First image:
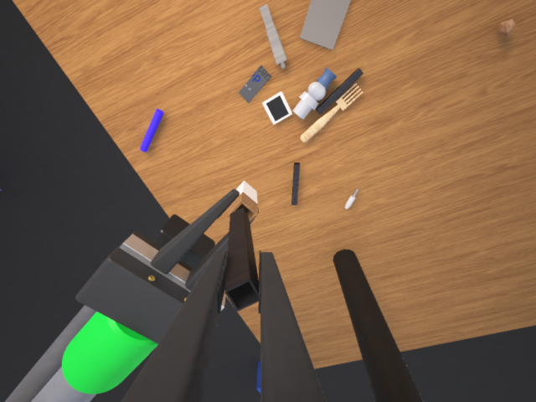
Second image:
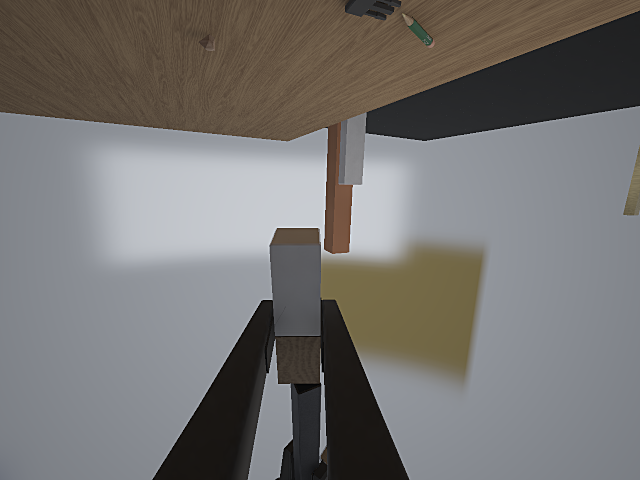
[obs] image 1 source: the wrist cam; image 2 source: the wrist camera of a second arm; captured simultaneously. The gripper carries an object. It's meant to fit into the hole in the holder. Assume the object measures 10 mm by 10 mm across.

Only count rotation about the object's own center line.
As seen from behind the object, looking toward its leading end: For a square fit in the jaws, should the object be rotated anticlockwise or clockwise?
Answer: clockwise
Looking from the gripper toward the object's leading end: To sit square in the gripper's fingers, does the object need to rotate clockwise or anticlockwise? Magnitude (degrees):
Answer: clockwise, 27°
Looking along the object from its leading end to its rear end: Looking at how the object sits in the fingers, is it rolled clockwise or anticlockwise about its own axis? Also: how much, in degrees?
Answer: clockwise, 27°
